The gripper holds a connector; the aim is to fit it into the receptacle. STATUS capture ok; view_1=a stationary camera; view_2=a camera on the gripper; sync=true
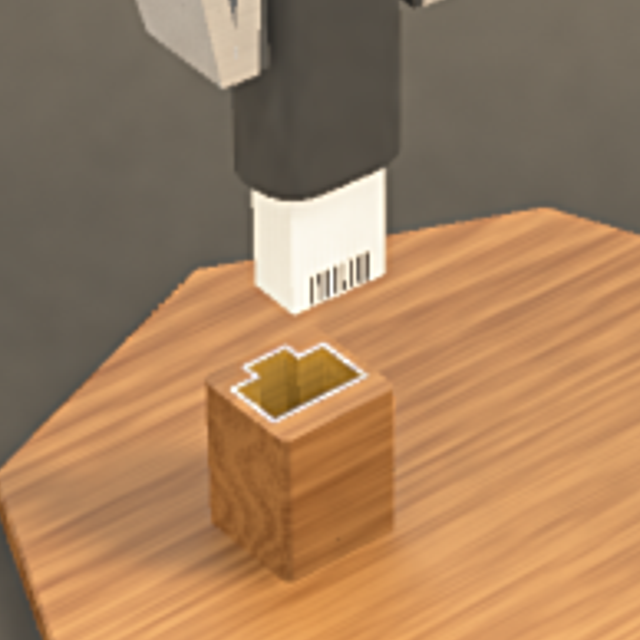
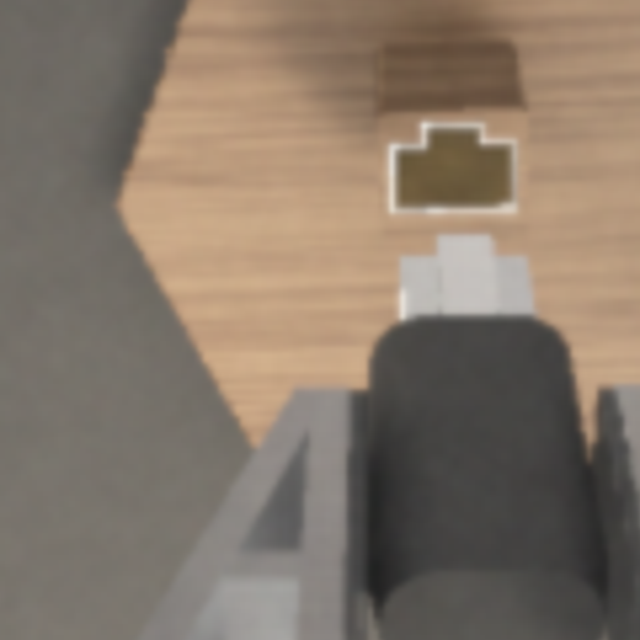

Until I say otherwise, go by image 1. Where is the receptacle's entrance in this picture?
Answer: [299, 382]
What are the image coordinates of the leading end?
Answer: [320, 280]
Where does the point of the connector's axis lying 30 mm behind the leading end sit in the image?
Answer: [315, 34]
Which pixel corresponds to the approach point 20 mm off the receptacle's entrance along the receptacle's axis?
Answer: [295, 227]
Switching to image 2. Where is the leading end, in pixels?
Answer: [462, 285]
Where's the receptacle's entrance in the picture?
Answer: [454, 177]
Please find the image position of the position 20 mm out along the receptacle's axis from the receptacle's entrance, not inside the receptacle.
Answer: [462, 272]
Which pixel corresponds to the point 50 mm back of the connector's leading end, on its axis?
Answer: [491, 623]
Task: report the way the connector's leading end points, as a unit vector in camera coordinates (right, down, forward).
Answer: [0.00, -0.34, 0.94]
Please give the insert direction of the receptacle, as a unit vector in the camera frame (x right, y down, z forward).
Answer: [0.00, -0.34, 0.94]
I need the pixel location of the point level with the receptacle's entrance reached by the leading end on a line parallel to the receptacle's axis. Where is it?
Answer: [456, 212]
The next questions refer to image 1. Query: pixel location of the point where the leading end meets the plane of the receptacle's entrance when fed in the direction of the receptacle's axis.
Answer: [323, 399]
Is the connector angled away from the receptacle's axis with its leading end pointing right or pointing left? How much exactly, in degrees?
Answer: 0°
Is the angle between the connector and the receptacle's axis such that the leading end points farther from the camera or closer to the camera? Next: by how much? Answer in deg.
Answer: 0°
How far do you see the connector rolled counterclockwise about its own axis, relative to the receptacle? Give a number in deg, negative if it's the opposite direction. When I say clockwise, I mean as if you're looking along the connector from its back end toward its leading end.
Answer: -2
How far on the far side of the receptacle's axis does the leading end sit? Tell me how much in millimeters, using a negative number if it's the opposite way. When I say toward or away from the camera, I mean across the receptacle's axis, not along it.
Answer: -3.0
